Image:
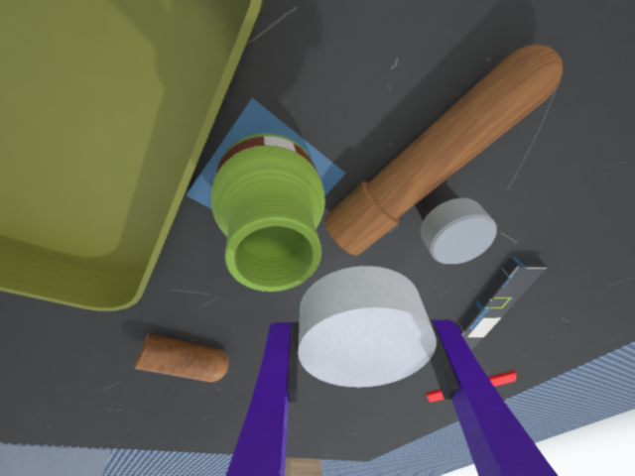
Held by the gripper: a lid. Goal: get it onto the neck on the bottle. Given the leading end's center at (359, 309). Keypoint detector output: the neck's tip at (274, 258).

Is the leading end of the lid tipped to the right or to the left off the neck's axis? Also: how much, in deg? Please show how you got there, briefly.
Leading end at (359, 309)
10 mm back along its center line: (364, 338)
If it were straight, that would be at (369, 338)
The difference has a component of 5.5 px to the left
At about 3.68 px/mm, that's 5.5 / 3.68 = 1.5 mm
Its back end leans asin(1.5 / 10) = 9° that way, so its leading end points to the right
Final answer: right, 9°

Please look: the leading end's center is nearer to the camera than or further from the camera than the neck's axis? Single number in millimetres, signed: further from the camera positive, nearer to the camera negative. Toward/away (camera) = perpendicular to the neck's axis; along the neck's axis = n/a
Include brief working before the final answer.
Leading end at (359, 309), neck at (274, 258)
Gap along the axis ≈ 16.1 mm
Pushed straight on, it lands at (345, 273)
Its miss has a component of 30.5 px further from the camera
Scale that way ≈ 2.27 px/mm
Offset = 30.5 / 2.27 = 13.4 mm
Final answer: 13.4
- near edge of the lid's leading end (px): (353, 266)
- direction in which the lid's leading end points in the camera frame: [-0.02, -0.60, 0.80]
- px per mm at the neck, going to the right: 3.2
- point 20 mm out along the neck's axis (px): (279, 308)
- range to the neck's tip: 9.4 cm
